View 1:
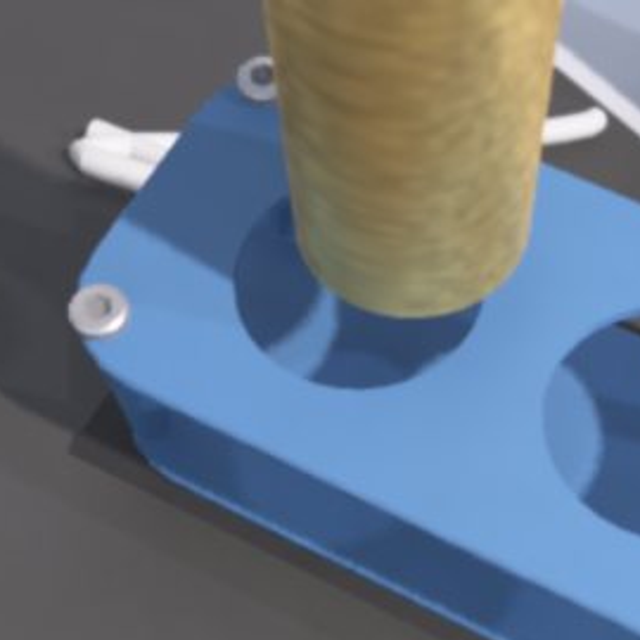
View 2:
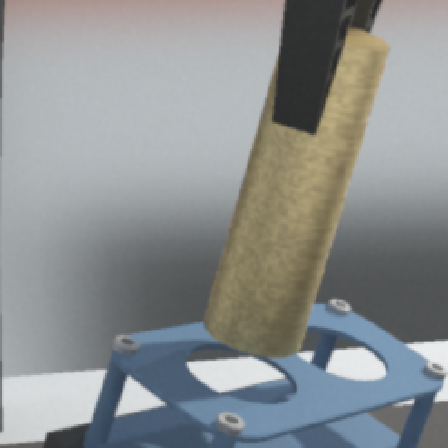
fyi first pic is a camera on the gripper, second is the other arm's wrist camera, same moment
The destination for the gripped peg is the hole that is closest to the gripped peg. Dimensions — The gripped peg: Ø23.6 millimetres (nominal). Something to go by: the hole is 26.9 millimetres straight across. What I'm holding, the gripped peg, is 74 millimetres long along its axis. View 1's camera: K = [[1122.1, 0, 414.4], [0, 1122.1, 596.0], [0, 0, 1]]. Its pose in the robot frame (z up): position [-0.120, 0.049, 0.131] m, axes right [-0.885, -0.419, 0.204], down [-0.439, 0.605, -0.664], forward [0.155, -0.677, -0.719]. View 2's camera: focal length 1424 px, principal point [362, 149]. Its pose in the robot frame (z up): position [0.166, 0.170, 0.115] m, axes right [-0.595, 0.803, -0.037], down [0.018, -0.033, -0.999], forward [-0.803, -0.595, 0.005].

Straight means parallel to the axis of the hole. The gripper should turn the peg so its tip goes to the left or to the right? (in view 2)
So the tip goes to the left.

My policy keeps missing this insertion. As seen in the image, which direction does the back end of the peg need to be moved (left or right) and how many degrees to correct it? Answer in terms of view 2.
Right, 3 degrees

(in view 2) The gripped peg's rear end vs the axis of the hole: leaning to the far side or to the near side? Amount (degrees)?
1° to the far side

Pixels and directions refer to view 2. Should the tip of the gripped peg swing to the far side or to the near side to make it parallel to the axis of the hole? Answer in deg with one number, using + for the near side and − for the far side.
-1

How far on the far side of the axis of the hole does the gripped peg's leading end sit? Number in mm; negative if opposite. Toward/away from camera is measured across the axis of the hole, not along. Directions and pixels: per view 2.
5.8
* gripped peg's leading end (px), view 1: [412, 220]
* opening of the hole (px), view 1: [359, 277]
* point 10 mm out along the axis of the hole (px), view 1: [354, 217]
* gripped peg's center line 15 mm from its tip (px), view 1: [412, 103]
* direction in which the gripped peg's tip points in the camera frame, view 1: [0.00, 0.37, 0.93]
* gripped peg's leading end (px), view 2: [252, 333]
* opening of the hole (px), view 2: [242, 373]
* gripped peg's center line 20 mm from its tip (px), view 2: [274, 255]
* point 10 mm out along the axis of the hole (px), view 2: [255, 335]
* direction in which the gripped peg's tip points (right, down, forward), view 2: [-0.28, 0.93, 0.25]
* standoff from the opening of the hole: 7.6 mm
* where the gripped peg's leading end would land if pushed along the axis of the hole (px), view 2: [242, 362]
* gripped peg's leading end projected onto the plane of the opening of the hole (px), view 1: [412, 265]
